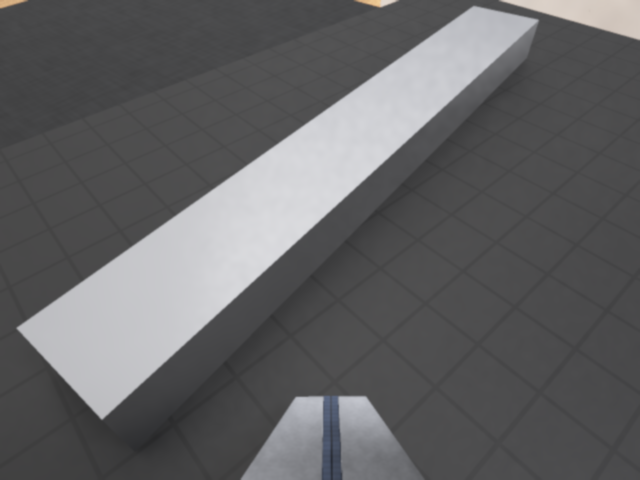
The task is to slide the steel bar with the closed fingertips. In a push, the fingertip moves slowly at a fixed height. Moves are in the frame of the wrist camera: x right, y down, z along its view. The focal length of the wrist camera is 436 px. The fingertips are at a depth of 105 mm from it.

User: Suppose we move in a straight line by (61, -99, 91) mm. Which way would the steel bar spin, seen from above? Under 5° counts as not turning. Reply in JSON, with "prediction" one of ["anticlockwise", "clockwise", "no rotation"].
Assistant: {"prediction": "no rotation"}
